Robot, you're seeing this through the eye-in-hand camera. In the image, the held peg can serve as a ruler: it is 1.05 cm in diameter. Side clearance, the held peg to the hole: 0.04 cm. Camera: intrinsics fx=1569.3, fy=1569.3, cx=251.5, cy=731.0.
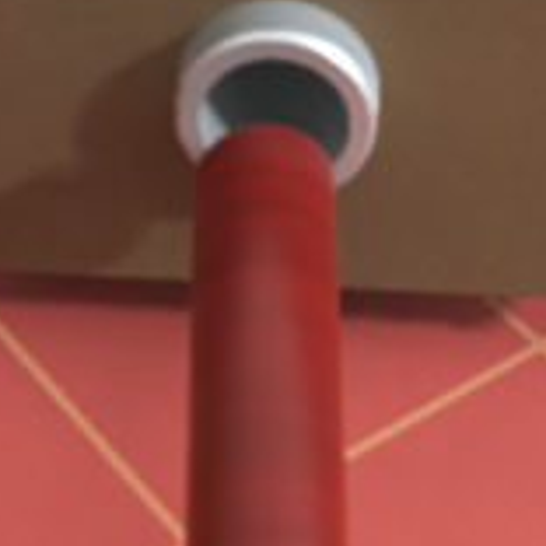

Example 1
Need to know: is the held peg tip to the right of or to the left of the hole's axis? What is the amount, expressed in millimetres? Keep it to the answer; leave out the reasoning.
left, 0.4 mm
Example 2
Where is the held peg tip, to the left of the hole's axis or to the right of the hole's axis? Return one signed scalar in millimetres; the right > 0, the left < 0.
-0.4
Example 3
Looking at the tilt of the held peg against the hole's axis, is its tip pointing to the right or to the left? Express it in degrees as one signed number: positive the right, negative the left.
-4
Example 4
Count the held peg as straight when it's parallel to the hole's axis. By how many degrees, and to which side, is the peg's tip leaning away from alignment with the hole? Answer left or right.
4 degrees, left
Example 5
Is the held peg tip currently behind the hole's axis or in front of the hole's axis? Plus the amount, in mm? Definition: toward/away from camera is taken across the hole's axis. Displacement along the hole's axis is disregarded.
behind, 2.7 mm
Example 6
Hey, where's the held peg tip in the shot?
(264, 184)
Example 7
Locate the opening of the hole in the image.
(274, 125)
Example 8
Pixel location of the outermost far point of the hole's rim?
(268, 186)
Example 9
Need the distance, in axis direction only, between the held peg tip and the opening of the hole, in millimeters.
3.3 mm
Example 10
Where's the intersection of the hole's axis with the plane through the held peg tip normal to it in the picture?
(272, 154)
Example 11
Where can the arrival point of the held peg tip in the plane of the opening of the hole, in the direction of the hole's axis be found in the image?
(267, 154)
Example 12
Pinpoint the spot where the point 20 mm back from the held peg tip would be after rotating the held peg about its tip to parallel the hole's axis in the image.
(244, 383)
